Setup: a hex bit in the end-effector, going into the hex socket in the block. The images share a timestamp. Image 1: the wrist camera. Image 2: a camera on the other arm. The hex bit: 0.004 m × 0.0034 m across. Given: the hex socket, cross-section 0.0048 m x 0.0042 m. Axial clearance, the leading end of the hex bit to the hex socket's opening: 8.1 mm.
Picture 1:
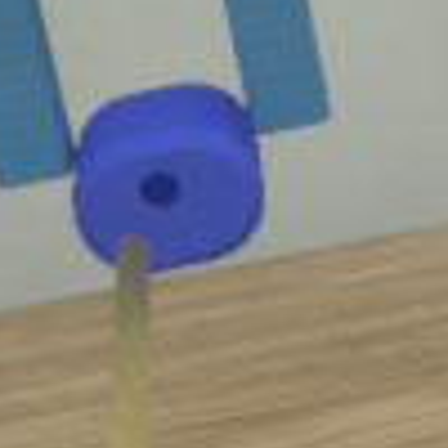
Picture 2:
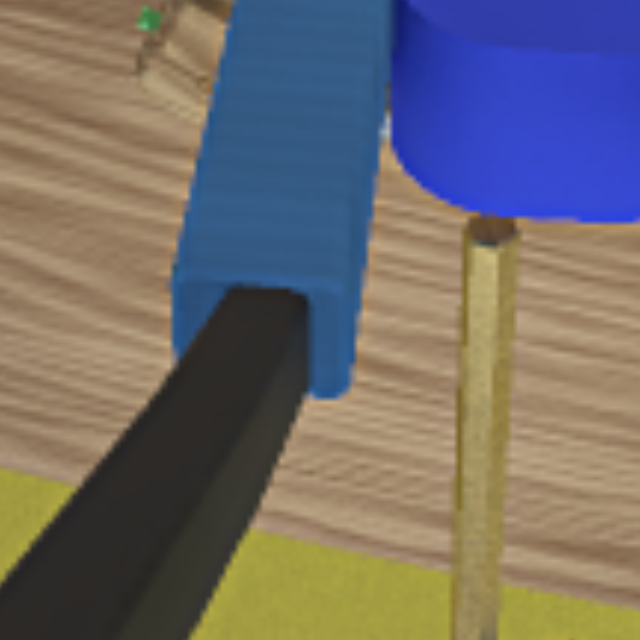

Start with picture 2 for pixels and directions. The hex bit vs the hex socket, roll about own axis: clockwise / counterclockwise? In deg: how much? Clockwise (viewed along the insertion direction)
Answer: Hard to tell from this view: probably between 29 degrees clockwise and 3 degrees counterclockwise. I'd look again from closer, or from another side.
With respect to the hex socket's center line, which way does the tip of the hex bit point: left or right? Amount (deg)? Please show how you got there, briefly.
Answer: Tip at (492, 227)
30 mm back along its center line: (479, 498)
If it were straight, that would be at (479, 498)
The difference has a component of 0.0 px right
At about 13.21 px/mm, that's 0.0 / 13.21 = 0.0 mm
Its rear end leans asin(0.0 / 30) = 0° that way
Answer: 0 degrees
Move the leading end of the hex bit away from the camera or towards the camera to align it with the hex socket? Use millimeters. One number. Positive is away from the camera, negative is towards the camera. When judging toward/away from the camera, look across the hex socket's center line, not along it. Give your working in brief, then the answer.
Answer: Picture 2: tip at (492, 227), hex socket at (549, 173)
Picture 1: tip at (134, 247), hex socket at (160, 189)
Let g be the gap along the axis, d the offset away from picture 2's camera, and s the offset to the right in picture 2
s ≈ -3.6 mm
In picture 2 it looks 4.0 mm out along the axis: 0.72 g - 0.7 d - 0.01 s = 4.0
In picture 1 it looks 6.3 mm out along the axis: 0.4 g + 0.89 d - 0.21 s = 6.3
Solving: g = 8.0 mm, d = 2.6 mm
Answer: -2.6
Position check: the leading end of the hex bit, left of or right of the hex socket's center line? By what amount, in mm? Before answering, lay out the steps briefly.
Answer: Tip at (492, 227), hex socket at (549, 173)
Gap along the axis ≈ 8.1 mm
Pushed straight in, it lands at (496, 142)
Its miss has a component of 54.5 px left
Scale that way ≈ 15.33 px/mm
Offset = 54.5 / 15.33 = 3.6 mm
Answer: 3.6 mm left
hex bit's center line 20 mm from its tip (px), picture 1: (131, 334)
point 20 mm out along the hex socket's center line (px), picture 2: (535, 373)
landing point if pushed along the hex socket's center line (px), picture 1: (134, 216)
